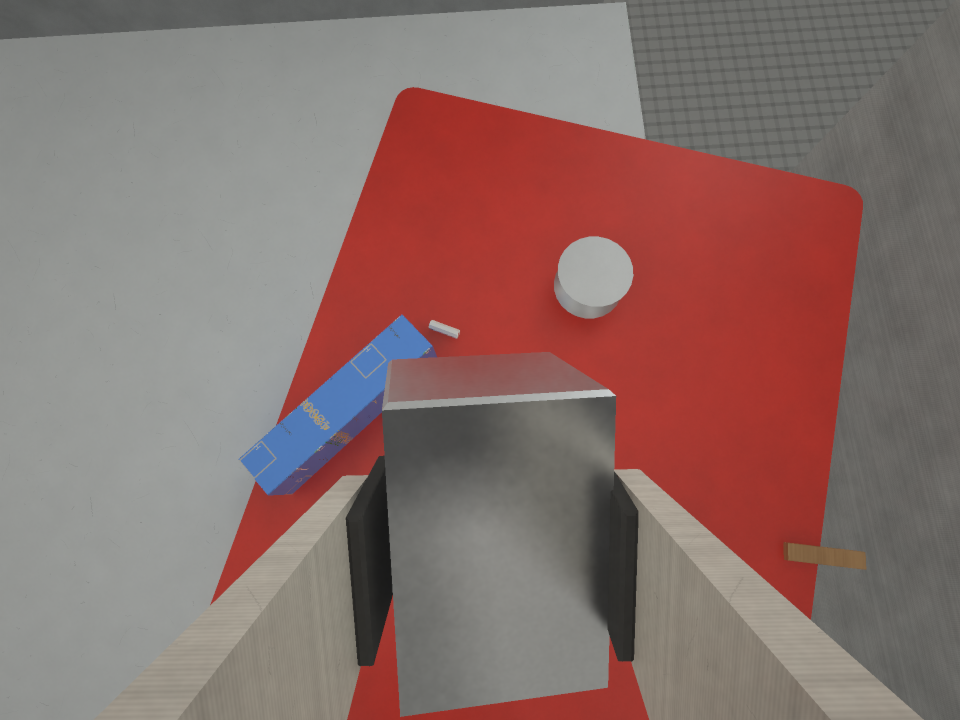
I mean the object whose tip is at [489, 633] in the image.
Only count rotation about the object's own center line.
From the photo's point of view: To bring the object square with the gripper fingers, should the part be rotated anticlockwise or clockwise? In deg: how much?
Clockwise, 9 degrees
